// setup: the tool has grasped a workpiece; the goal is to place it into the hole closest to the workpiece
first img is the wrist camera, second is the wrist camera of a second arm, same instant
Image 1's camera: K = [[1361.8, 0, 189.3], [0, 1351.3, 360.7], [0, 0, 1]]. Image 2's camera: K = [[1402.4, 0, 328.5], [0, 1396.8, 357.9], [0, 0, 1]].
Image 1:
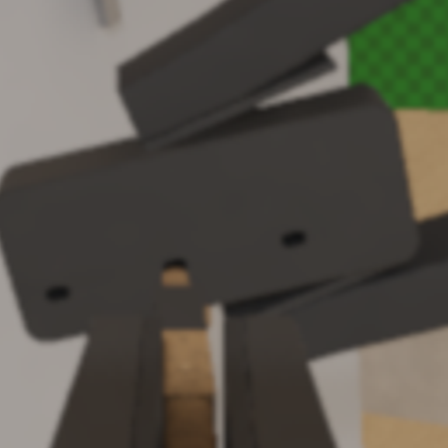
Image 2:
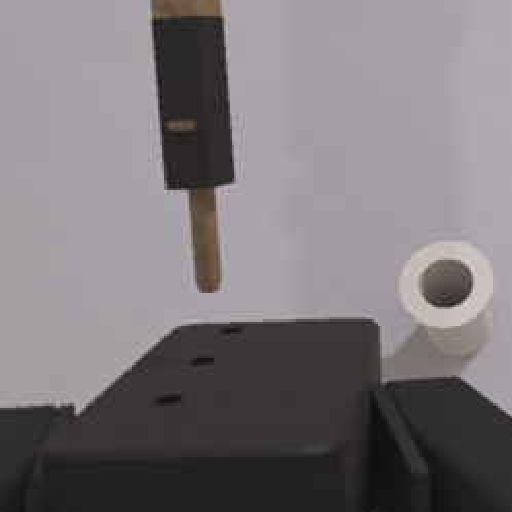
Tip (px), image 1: x=174, y=275
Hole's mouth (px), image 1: x=175, y=266
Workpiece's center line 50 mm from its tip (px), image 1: x=188, y=418
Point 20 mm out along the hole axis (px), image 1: x=177, y=311
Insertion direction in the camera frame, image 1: [-0.03, -0.38, 0.92]
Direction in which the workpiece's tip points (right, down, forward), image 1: [-0.04, -0.39, 0.92]
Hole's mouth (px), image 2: x=203, y=361
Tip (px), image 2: x=209, y=291
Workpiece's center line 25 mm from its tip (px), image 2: x=190, y=52
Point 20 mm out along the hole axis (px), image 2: x=191, y=174
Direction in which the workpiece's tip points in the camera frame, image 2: [0.06, 0.98, 0.20]
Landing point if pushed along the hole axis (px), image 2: x=214, y=360
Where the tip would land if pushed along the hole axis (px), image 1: x=173, y=259

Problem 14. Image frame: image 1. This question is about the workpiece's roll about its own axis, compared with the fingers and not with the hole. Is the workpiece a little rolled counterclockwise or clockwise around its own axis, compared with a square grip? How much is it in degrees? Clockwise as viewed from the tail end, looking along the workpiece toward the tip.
Unclear from this view: probably between 11 degrees clockwise and 23 degrees counterclockwise. A closer look or another angle would help.

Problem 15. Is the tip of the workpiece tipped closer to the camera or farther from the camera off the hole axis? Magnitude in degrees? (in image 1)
Closer, 1 degree

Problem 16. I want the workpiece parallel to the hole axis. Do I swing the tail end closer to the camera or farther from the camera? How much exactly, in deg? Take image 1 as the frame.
Closer, 1 degree

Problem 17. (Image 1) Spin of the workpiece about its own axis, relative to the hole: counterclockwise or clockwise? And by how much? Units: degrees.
Unclear from this view: somewhere between 17 degrees clockwise and 16 degrees counterclockwise. I'd look again from closer, or from another side.

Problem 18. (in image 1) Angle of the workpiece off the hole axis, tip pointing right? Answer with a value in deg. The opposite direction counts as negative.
-1

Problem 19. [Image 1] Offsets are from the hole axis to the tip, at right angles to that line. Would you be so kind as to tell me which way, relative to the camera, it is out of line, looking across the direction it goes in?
Toward the camera

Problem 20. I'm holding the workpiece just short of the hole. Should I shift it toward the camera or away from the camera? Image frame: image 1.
I should shift it away from the camera.
